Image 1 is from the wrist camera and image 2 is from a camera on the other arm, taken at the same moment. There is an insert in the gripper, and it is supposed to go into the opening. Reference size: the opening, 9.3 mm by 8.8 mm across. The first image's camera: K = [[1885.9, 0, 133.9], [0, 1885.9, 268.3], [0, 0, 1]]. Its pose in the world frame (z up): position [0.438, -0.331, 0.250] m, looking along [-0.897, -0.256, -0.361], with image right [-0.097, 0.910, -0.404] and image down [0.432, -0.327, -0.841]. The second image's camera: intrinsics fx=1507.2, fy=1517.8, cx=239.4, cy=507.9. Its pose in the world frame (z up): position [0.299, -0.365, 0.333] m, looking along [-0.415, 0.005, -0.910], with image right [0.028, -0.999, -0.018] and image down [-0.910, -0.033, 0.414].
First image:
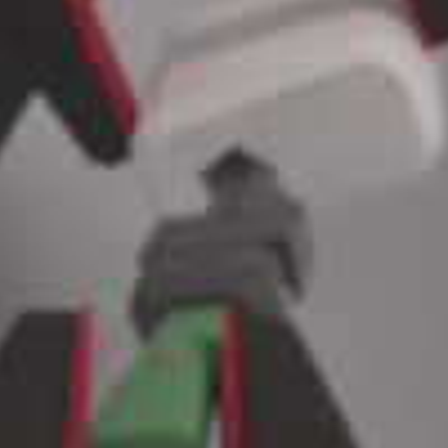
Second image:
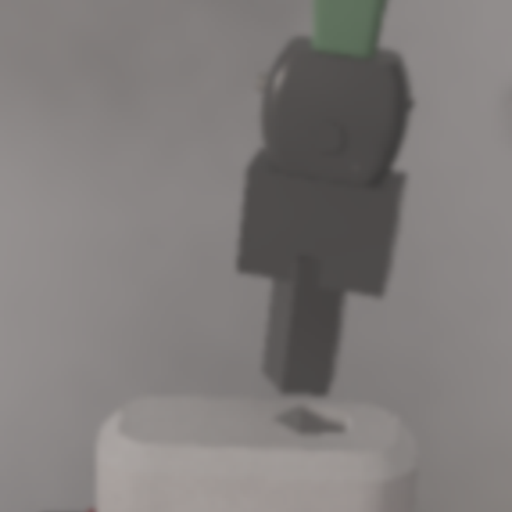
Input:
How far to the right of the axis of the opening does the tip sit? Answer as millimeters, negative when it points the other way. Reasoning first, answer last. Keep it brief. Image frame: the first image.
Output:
Tip at (254, 200), opening at (238, 183)
Gap along the axis ≈ 4.1 mm
Pushed straight in, it lands at (256, 186)
Its miss has a component of 18.4 px to the right
Scale that way ≈ 8.7 px/mm
Offset = 18.4 / 8.7 = 2.1 mm
So: 2.1
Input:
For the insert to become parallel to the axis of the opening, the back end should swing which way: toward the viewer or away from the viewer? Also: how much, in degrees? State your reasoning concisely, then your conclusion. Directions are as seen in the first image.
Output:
If it were straight, the insert would be seen about 23° from end-on
It's seen about 21° from end-on
Its back end leans 23 - 21 = 2° toward the viewer, so its tip points away from the viewer
So: 2 degrees away
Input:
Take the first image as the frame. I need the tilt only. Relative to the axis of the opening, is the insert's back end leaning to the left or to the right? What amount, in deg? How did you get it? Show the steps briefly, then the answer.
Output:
Tip at (254, 200)
50 mm back along its center line: (171, 384)
If it were straight, that would be at (230, 419)
The difference has a component of 62.8 px to the left
At about 11.23 px/mm, that's 62.8 / 11.23 = 5.6 mm
Its back end leans asin(5.6 / 50) = 6° that way, so its tip points to the right
So: 6 degrees left
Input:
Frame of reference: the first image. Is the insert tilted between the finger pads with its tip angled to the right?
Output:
yes
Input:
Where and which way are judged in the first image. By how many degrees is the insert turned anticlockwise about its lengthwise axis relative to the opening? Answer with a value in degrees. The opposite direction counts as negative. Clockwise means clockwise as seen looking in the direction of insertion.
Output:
-11
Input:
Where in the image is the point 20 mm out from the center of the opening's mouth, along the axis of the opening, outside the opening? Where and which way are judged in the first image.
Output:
(228, 256)
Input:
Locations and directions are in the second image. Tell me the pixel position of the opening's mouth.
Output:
(314, 420)
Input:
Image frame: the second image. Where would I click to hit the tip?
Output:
(300, 381)
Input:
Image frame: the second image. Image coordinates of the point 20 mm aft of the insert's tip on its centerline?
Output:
(323, 209)
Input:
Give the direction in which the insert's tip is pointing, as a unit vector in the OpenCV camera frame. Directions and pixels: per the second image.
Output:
[-0.10, 0.85, 0.51]
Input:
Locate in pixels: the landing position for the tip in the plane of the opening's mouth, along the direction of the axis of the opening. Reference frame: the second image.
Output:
(298, 415)
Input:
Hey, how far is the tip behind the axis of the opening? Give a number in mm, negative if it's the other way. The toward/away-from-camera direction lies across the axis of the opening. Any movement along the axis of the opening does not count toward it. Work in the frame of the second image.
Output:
1.0
